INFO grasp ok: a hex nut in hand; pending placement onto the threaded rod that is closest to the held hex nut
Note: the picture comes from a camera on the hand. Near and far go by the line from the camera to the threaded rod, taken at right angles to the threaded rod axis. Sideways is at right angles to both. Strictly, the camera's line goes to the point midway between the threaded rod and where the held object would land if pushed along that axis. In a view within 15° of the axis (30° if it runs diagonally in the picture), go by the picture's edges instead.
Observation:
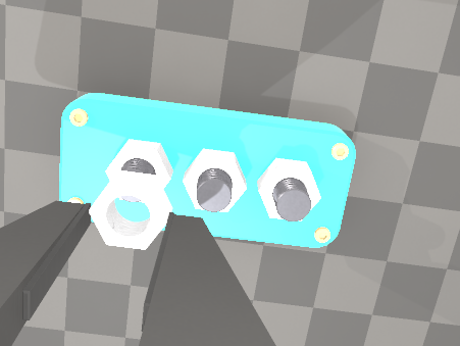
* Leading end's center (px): [135, 202]
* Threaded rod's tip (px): [132, 186]
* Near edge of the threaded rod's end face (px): [139, 171]
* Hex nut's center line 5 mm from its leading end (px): [131, 210]
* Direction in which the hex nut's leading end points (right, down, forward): [0.01, -0.32, 0.95]
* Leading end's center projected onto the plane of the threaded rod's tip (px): [142, 187]
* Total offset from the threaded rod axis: 2.7 mm
